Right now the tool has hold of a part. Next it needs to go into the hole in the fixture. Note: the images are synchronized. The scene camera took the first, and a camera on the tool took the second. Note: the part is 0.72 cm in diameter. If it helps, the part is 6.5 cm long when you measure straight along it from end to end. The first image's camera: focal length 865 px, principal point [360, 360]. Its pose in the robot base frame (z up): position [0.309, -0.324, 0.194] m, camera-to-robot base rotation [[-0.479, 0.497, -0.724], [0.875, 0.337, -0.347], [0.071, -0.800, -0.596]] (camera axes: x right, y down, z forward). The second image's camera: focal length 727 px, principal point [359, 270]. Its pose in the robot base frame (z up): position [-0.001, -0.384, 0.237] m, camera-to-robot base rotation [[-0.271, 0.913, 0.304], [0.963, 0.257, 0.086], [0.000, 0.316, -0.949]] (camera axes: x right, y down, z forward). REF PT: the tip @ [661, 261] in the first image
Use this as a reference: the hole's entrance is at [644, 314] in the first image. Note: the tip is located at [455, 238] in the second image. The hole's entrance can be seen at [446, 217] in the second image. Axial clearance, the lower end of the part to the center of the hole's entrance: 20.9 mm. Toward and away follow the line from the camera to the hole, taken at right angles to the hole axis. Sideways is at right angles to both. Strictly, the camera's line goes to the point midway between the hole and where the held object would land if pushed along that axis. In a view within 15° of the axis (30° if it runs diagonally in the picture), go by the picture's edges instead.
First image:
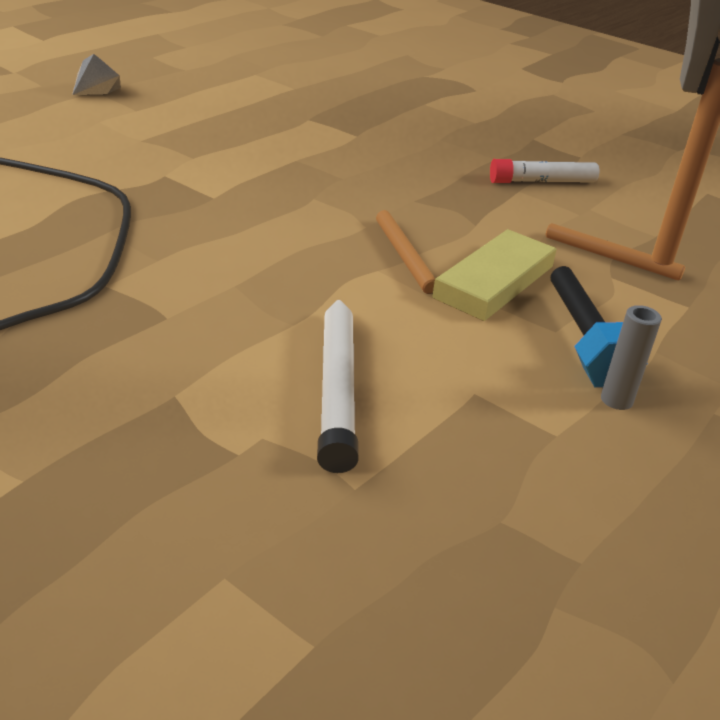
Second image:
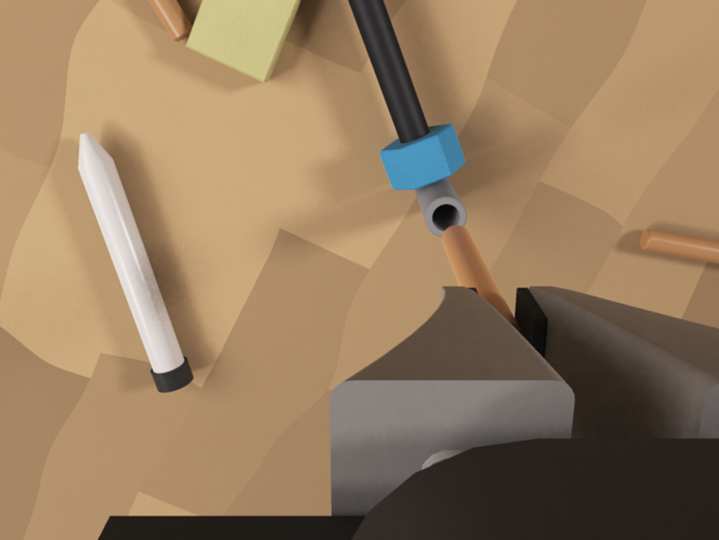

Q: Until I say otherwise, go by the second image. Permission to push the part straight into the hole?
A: Yes. It's lined up and straight, so push it straight in.
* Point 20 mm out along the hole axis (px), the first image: [660, 263]
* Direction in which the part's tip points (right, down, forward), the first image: [-0.07, 0.80, 0.60]
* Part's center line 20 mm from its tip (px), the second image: [466, 262]
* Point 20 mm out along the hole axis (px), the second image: [454, 237]
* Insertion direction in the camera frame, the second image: [0.00, -0.32, 0.95]
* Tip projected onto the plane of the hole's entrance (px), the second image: [446, 217]
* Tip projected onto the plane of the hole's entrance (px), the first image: [644, 314]
